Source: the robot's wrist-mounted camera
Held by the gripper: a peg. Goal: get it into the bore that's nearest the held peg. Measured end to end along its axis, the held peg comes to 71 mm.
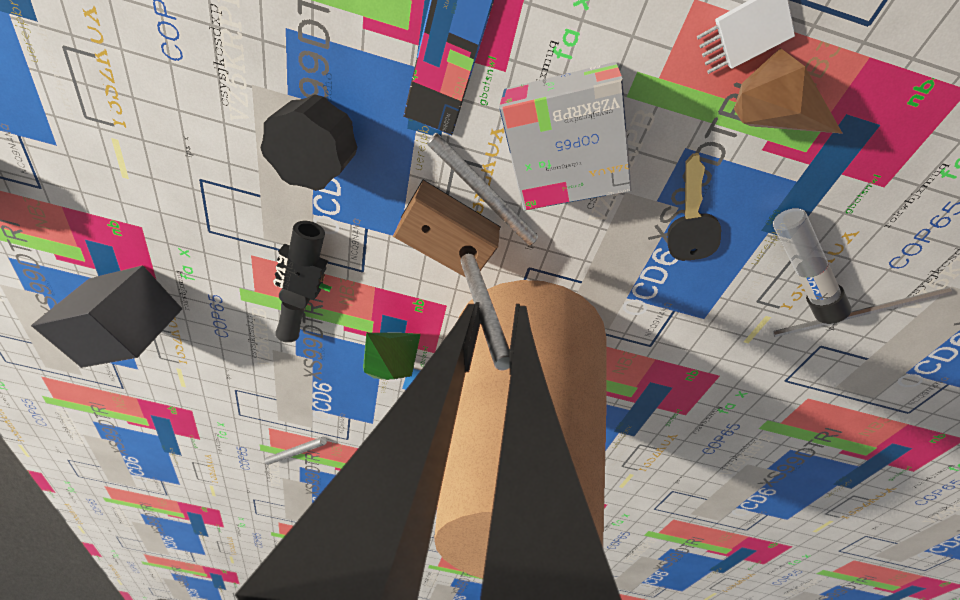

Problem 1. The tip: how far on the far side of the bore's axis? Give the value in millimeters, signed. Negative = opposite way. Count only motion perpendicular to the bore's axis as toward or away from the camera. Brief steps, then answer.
Tip at (467, 259), bore at (468, 253)
Gap along the axis ≈ 12.2 mm
Pushed straight in, it lands at (470, 247)
Its miss has a component of 6.7 px toward the camera
Scale that way ≈ 1.82 px/mm
Offset = 6.7 / 1.82 = 3.7 mm
So: -3.7
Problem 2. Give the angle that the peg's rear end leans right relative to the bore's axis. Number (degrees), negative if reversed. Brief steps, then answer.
Tip at (467, 259)
50 mm back along its center line: (491, 326)
If it were straight, that would be at (455, 327)
The difference has a component of 34.8 px right
At about 2.67 px/mm, that's 34.8 / 2.67 = 13.0 mm
Its rear end leans asin(13.0 / 50) = 15° that way, so its tip points left
So: 15
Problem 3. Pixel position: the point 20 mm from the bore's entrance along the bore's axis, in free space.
(464, 275)
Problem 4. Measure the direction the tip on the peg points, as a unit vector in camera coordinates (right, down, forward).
[-0.22, -0.58, 0.79]
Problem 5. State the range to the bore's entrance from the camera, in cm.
23.2 cm
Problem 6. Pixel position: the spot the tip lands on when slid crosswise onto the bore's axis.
(466, 266)
